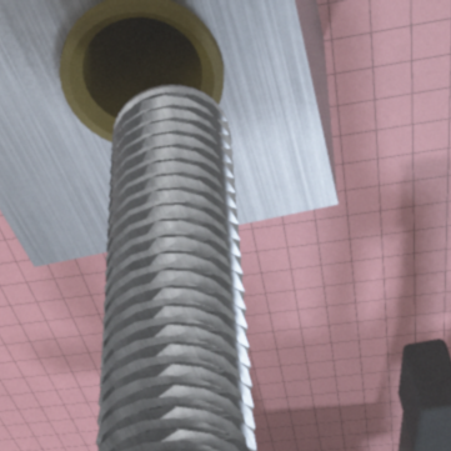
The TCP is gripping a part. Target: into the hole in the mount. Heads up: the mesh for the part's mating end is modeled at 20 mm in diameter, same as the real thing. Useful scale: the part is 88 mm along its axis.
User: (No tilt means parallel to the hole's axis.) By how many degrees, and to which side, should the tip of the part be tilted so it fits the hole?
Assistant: 3° to the right

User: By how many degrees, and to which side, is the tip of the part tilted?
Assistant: 3° to the left

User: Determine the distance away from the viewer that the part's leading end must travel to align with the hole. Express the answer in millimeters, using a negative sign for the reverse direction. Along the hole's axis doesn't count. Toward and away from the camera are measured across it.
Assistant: -2.0

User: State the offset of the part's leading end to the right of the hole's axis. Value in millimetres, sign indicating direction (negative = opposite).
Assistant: +5.8

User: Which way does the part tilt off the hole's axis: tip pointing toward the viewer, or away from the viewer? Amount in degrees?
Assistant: Away, 2°

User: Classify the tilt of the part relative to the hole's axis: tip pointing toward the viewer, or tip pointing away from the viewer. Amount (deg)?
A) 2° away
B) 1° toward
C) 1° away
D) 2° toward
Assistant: A

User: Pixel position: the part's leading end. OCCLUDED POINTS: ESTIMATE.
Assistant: (171, 136)

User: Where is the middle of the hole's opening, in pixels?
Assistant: (141, 81)

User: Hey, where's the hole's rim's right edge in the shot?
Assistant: (201, 87)

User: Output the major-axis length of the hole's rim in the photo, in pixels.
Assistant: 122 px

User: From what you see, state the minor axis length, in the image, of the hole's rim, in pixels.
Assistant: 107 px

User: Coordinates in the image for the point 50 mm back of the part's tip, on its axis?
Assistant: (174, 369)

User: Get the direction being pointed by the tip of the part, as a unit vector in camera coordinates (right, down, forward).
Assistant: [-0.01, -0.81, 0.59]

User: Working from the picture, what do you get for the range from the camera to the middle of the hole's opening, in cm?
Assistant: 16.4 cm

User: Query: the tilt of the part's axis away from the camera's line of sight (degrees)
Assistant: 36°

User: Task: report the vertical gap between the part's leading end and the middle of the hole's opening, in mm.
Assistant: 10.9 mm

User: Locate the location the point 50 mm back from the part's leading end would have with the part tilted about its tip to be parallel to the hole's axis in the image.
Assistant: (154, 375)
